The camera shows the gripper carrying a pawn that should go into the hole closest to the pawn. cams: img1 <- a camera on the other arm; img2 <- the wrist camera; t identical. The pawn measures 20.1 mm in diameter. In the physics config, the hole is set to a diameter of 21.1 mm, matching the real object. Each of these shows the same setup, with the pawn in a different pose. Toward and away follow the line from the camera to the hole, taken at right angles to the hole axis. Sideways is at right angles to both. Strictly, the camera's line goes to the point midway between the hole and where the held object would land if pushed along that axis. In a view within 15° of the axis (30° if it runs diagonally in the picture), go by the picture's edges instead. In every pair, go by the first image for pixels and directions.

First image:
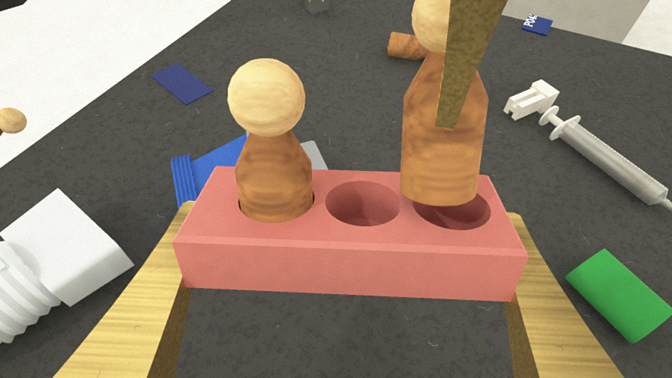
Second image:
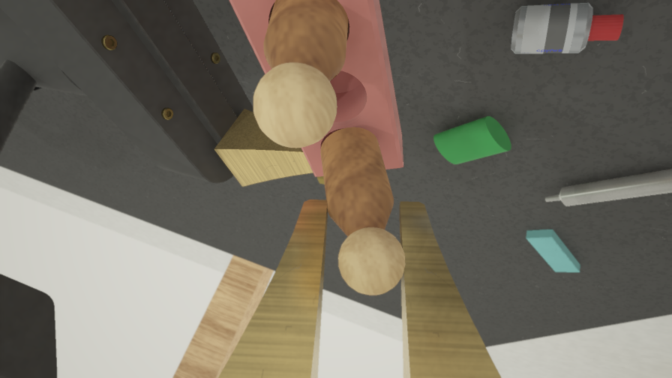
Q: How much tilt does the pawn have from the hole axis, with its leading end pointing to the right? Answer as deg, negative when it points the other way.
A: 6
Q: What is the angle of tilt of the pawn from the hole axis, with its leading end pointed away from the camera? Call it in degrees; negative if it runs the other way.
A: -10

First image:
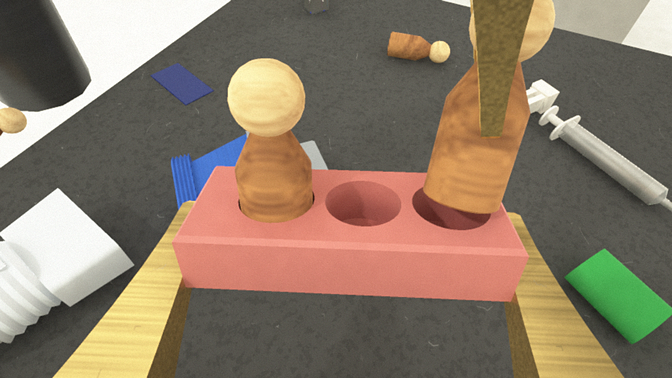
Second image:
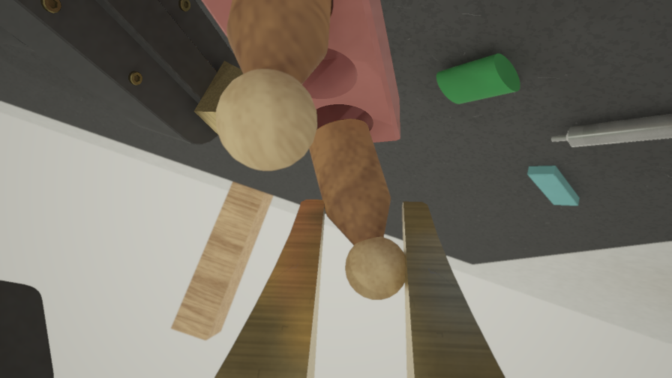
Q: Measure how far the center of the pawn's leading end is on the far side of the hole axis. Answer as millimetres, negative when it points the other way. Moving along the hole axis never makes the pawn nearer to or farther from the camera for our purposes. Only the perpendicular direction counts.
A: -0.6
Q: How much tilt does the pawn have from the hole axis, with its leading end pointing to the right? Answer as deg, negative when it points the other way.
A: -3
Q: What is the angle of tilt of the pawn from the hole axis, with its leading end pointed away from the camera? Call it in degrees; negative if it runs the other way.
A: -17

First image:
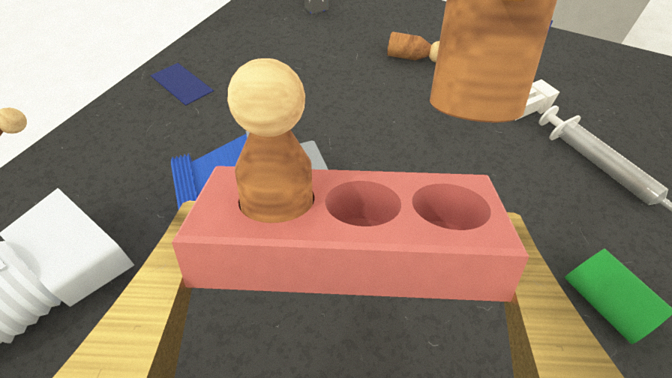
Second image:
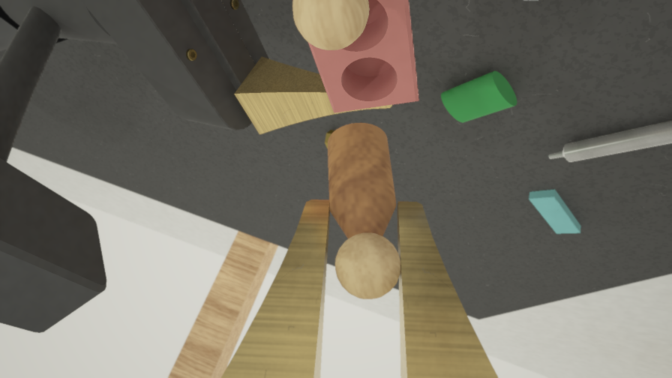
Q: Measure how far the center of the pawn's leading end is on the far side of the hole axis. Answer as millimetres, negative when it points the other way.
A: -3.7
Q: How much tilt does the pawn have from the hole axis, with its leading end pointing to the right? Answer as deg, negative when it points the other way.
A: 0
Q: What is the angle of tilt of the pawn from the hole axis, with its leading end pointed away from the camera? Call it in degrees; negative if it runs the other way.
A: -5

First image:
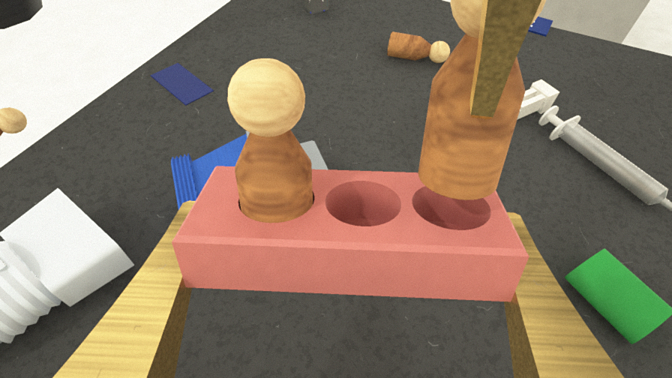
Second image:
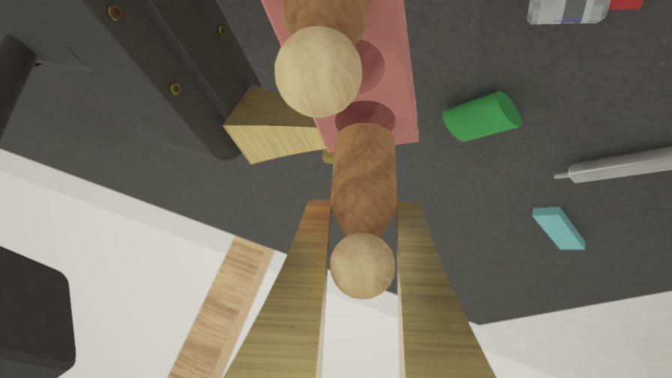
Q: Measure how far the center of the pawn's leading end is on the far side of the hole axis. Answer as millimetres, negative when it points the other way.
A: 0.0
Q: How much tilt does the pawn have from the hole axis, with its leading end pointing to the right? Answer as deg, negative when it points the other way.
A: 0
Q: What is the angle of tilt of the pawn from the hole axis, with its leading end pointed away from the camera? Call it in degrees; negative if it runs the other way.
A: 0

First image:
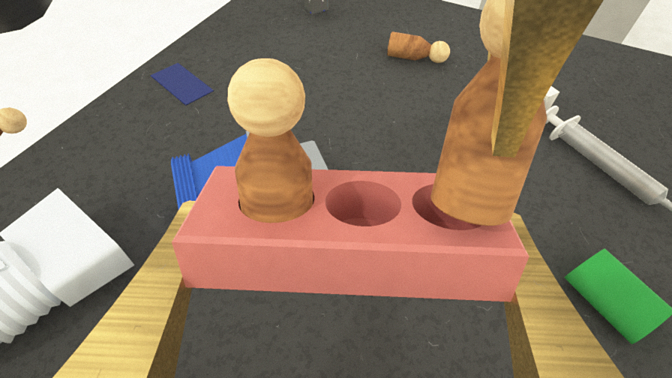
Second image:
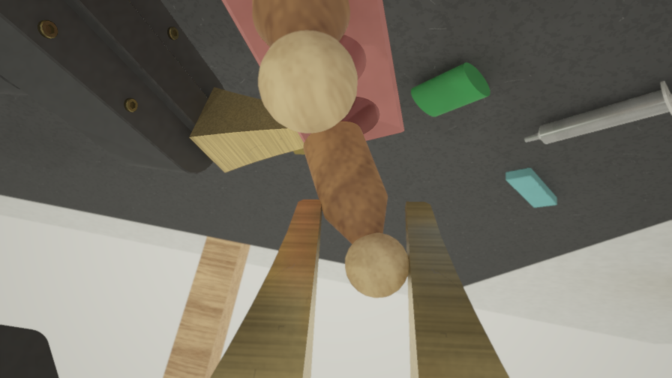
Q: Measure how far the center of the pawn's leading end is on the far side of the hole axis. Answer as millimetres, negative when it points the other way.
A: -5.1
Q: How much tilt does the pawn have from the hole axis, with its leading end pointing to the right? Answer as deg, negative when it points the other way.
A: -2
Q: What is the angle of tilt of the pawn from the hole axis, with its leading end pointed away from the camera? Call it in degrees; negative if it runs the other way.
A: -11
